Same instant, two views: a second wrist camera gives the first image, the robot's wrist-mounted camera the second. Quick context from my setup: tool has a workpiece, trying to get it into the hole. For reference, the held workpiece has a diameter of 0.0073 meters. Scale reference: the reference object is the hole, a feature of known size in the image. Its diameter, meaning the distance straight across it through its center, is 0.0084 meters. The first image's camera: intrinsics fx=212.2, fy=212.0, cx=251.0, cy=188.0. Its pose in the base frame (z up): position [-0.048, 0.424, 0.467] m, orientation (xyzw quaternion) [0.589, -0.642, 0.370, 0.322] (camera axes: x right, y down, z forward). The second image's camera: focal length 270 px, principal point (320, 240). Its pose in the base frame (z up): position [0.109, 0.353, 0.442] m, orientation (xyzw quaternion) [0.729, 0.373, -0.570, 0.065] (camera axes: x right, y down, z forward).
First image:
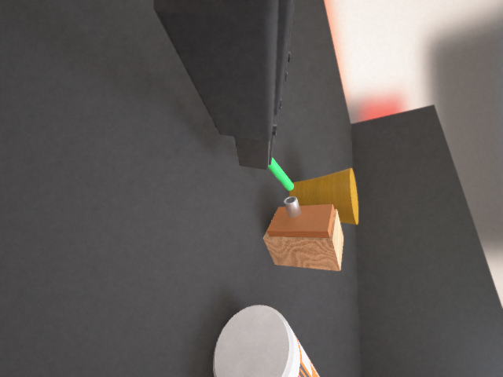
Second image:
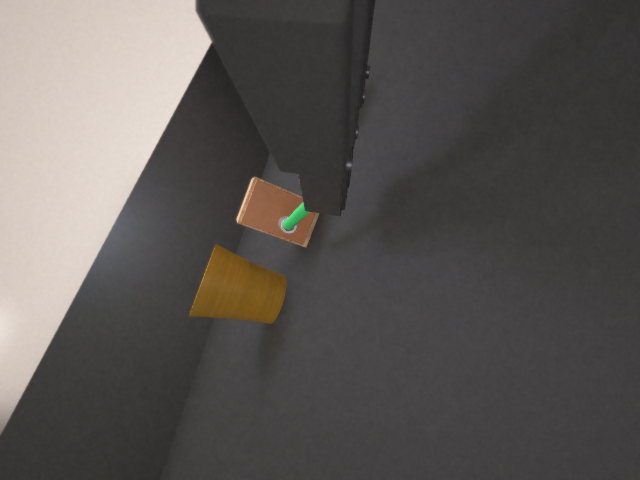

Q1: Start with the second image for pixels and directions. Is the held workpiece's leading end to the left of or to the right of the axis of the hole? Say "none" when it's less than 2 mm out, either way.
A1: left
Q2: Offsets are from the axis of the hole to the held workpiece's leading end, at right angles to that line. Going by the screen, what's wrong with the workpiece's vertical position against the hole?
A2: It's high
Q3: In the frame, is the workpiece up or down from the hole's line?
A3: It's up from the line in the frame.
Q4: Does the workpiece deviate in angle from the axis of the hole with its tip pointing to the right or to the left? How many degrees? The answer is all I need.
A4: left, 12 deg
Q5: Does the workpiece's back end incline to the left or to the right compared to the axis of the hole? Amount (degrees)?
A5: right, 12 deg
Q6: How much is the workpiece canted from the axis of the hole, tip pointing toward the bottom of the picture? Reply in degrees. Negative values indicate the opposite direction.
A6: 26
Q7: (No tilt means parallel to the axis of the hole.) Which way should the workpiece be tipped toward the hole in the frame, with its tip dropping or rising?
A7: rising
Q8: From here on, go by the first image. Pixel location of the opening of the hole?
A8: (289, 199)
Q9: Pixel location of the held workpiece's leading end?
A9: (290, 187)
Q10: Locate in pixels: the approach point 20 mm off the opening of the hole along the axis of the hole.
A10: (283, 180)
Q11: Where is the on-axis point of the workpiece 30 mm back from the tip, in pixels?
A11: (274, 168)
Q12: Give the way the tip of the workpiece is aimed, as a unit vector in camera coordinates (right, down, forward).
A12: [0.52, 0.46, 0.72]
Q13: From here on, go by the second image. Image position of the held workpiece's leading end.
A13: (287, 225)
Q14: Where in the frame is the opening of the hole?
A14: (289, 225)
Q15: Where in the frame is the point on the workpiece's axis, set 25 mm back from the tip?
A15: (302, 211)
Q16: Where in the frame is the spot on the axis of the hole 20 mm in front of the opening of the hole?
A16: (295, 228)
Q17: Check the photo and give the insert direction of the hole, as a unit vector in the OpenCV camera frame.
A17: [-0.31, -0.16, 0.94]
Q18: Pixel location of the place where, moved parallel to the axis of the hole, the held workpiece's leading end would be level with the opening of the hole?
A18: (284, 223)
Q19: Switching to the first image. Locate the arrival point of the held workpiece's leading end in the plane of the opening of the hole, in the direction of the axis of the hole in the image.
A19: (294, 199)
